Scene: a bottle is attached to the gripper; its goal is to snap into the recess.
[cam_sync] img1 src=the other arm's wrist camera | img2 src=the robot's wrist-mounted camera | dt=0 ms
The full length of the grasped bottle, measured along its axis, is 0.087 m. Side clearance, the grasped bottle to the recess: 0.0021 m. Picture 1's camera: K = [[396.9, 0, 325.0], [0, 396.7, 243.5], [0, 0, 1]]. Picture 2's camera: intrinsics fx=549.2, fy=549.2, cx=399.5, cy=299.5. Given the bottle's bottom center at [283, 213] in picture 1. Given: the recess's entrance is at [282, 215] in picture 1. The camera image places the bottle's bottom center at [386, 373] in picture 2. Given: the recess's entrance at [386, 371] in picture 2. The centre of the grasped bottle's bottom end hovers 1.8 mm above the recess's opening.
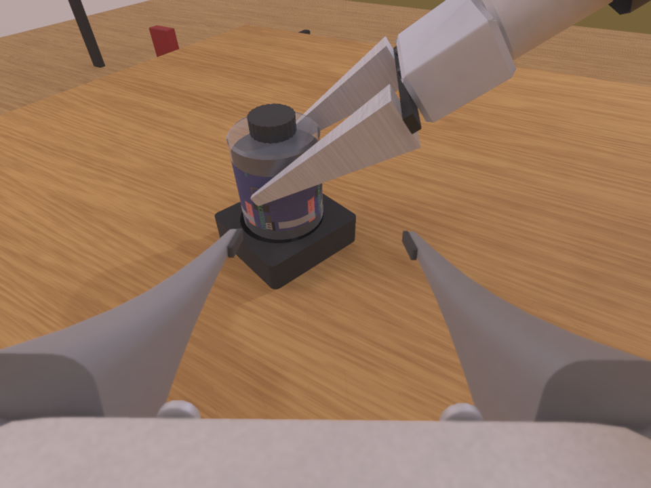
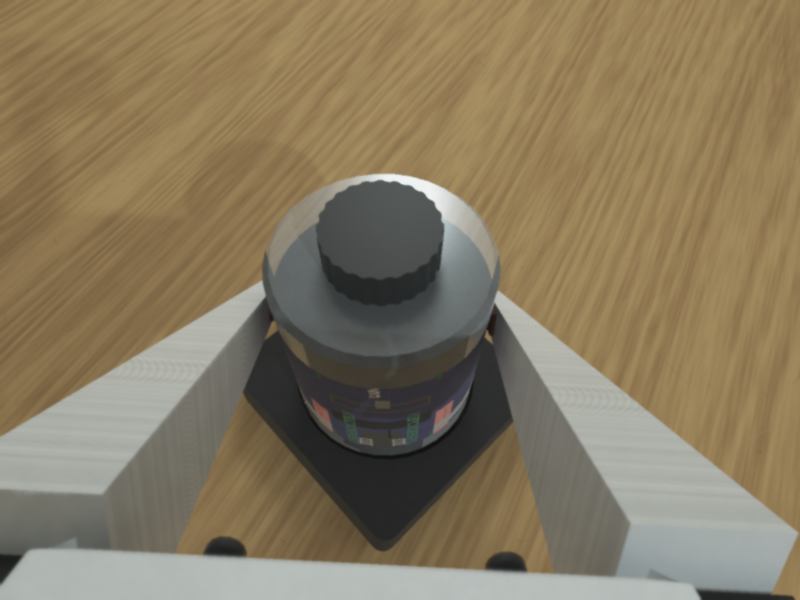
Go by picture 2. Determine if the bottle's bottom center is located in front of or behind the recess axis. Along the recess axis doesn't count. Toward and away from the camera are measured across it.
In front
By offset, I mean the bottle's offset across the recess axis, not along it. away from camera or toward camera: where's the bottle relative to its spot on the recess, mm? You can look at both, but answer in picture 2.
toward camera, 2 mm
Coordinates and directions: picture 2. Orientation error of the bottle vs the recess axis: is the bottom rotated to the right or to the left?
Right
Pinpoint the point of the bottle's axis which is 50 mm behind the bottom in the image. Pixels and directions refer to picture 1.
[277, 162]
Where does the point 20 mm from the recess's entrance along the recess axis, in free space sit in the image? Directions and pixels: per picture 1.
[279, 195]
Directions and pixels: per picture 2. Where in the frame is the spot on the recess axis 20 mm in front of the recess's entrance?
[388, 347]
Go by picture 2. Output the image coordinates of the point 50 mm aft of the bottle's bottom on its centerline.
[383, 304]
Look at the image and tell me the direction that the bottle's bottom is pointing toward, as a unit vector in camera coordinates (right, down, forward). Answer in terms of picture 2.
[0.00, 0.54, 0.84]
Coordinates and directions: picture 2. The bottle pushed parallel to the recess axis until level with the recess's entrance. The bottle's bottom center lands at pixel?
[385, 375]
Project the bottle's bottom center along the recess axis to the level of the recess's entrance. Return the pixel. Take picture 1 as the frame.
[284, 215]
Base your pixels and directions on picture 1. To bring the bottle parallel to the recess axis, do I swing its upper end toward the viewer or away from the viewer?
Away
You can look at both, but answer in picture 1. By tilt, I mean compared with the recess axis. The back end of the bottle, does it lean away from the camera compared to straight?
No
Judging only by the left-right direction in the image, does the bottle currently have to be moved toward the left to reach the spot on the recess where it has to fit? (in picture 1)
Yes
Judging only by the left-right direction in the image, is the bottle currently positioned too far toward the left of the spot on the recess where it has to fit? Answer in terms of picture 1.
No
